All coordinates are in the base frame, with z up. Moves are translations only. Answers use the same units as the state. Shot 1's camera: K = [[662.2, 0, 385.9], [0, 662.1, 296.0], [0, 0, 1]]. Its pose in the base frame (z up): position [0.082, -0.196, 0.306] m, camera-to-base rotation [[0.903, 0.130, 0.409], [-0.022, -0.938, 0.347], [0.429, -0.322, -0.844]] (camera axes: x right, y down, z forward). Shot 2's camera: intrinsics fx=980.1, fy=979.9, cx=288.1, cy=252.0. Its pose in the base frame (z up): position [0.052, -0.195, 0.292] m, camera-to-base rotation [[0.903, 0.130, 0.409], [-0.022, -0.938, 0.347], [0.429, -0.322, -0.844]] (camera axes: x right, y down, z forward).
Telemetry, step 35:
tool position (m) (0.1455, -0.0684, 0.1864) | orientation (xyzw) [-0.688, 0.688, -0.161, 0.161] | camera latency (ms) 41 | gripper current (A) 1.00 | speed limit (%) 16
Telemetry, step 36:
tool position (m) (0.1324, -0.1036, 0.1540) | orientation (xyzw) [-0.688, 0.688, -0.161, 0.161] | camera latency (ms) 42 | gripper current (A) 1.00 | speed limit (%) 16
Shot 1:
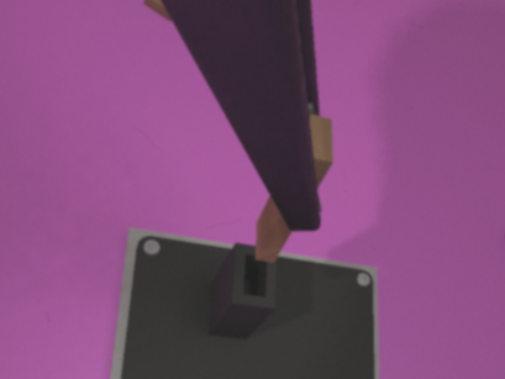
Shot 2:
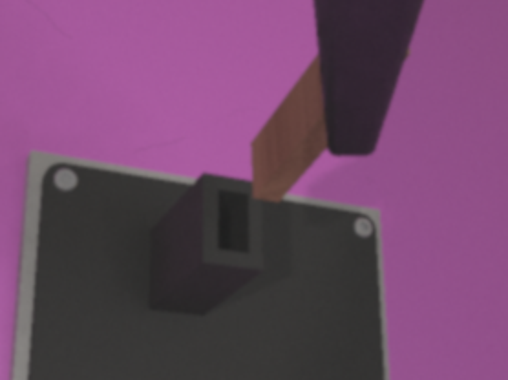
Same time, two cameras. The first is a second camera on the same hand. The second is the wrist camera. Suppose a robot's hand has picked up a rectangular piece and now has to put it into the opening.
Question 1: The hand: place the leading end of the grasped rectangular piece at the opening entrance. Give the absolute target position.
(0.1368, -0.1035, 0.1262)
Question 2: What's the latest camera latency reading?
42 ms
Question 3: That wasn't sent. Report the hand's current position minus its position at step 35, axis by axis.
(-0.0131, -0.0352, -0.0324)
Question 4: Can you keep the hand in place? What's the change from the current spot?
(0.0000, 0.0000, 0.0000)
